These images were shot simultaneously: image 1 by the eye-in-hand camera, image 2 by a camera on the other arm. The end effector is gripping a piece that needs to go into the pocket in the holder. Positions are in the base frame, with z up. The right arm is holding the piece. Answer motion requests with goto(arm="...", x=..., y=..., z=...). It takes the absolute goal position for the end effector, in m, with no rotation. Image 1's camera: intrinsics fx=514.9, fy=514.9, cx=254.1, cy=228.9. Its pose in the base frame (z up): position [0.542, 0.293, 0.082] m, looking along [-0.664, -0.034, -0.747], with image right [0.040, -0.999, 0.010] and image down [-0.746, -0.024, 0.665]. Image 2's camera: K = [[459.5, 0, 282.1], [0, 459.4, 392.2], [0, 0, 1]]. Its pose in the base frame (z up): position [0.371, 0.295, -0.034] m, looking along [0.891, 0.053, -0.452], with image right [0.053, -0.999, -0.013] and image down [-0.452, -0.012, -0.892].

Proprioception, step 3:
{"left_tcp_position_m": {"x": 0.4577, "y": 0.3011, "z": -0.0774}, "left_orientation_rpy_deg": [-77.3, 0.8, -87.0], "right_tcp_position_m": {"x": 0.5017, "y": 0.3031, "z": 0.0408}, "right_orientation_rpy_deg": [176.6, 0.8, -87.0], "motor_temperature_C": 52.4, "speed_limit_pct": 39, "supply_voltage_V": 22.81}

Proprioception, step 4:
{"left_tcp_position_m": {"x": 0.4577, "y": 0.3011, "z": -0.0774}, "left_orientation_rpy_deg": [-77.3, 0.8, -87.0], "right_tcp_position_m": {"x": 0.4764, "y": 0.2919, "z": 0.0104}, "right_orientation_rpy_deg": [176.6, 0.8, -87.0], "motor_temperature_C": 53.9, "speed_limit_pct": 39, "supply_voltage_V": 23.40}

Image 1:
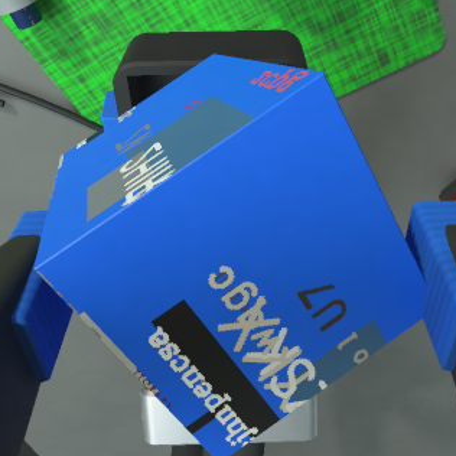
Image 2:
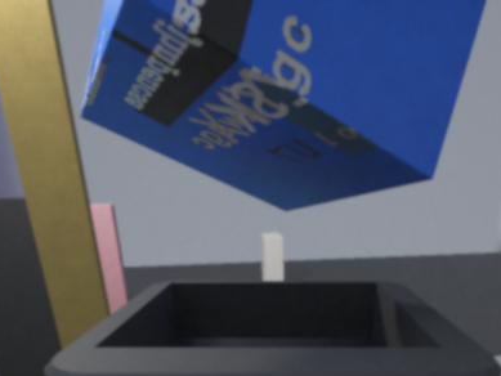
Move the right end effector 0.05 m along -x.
goto(arm="right", x=0.4264, y=0.2919, z=0.0104)
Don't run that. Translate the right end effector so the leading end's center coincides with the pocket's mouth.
goto(arm="right", x=0.4700, y=0.2865, z=-0.0157)
